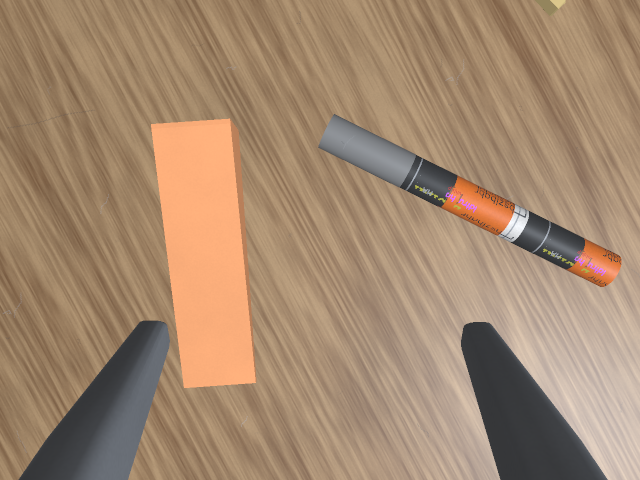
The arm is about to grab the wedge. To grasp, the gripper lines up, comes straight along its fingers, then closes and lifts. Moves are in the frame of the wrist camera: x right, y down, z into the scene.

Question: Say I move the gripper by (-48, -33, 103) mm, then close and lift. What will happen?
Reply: It's held firmly, and lifts cleanly.

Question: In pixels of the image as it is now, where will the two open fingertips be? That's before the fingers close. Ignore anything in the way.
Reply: (123, 217) and (291, 218)

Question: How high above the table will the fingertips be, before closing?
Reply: 9 mm

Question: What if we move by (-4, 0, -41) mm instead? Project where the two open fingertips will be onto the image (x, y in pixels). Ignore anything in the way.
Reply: (81, 372) and (497, 373)

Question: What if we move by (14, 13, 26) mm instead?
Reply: (239, 362) and (486, 363)

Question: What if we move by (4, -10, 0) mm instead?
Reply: (186, 291) and (479, 293)
